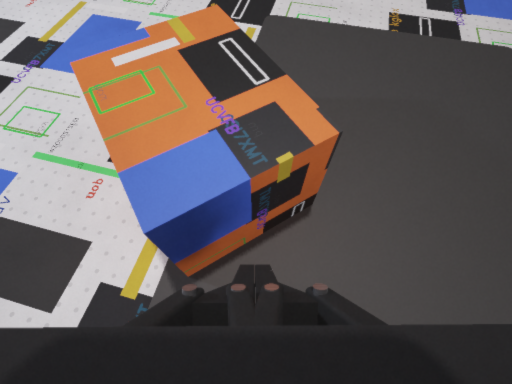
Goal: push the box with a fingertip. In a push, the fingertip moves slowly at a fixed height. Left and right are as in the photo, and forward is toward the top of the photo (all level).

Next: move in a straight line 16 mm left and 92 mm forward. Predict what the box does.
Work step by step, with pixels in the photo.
The push goes from [255, 290] to [227, 123].
In the photo, it goes mostly up.
The center of mass is at [202, 136]. Projected to the push's height, it's at [197, 116].
The push's line passes right of the center of mass.
Pushing up, right of the center of mass, turns it counterclockwise.
Answer: It slides, and turns counterclockwise by about 10° (seen from above).

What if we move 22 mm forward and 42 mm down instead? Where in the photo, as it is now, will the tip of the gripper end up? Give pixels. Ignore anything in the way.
[254, 262]

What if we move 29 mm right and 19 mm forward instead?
[320, 245]

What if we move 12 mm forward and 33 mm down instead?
[255, 278]

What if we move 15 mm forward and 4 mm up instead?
[255, 252]

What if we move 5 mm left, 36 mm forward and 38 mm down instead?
[246, 238]

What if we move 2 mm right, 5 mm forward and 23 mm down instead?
[258, 288]

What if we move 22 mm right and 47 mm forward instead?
[299, 191]
